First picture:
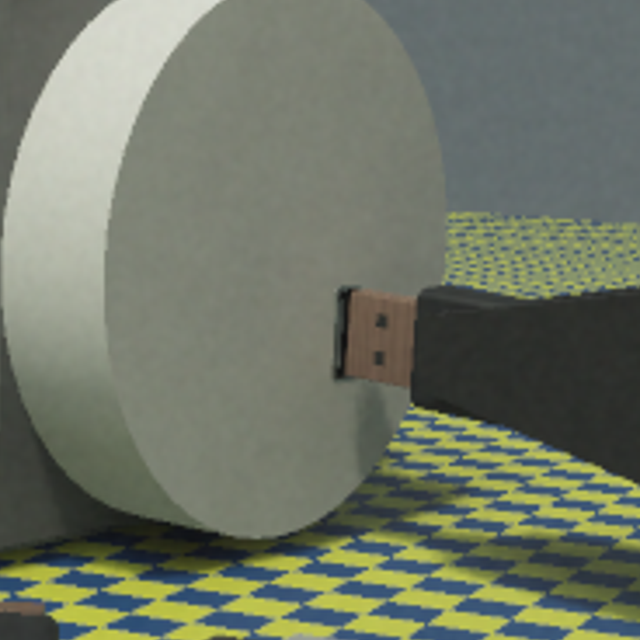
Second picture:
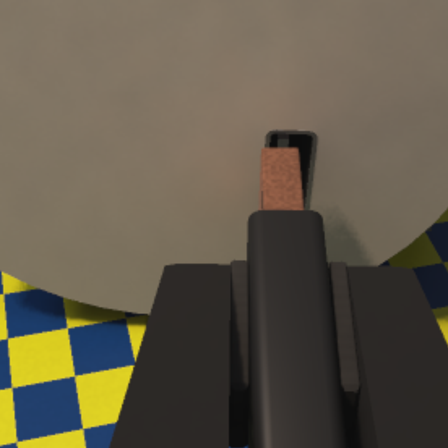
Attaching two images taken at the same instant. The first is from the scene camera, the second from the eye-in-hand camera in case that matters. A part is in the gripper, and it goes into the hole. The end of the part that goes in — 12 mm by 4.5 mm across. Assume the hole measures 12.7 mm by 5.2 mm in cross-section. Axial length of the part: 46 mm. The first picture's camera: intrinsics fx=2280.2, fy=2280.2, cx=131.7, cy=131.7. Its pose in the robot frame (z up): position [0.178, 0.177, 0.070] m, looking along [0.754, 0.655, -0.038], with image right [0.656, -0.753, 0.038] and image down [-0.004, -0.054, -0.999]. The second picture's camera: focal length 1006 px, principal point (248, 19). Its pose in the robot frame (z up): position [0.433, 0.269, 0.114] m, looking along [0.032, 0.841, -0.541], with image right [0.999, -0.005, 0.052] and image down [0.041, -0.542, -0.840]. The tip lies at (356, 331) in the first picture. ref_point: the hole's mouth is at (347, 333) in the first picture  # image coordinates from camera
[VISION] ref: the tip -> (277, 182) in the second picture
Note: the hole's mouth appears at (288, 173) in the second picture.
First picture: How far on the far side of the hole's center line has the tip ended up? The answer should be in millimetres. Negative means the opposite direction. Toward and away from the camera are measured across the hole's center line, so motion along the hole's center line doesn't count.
-1.5

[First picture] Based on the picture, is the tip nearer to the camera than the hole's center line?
yes

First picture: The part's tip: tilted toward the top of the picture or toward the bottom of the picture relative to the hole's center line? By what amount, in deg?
3° up

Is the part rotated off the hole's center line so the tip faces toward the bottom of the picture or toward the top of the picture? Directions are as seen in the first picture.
up

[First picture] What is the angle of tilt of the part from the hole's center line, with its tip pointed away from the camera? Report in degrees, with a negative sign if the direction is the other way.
-1

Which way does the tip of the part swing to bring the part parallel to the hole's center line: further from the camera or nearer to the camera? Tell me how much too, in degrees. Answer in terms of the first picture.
1° further

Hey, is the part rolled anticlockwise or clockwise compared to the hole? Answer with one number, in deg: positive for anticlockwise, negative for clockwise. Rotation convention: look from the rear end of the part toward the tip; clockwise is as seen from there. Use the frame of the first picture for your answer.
2
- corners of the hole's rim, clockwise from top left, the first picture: (338, 290), (359, 288), (356, 376), (334, 379)
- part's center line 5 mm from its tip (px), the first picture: (385, 337)
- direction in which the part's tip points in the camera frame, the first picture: [-0.76, -0.10, 0.64]
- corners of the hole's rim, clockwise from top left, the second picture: (270, 133), (313, 134), (304, 211), (264, 209)
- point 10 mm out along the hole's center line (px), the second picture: (291, 230)
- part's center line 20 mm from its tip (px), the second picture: (285, 316)
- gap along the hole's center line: 2.5 mm
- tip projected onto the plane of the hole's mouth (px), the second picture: (277, 168)
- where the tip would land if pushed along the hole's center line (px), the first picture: (341, 329)
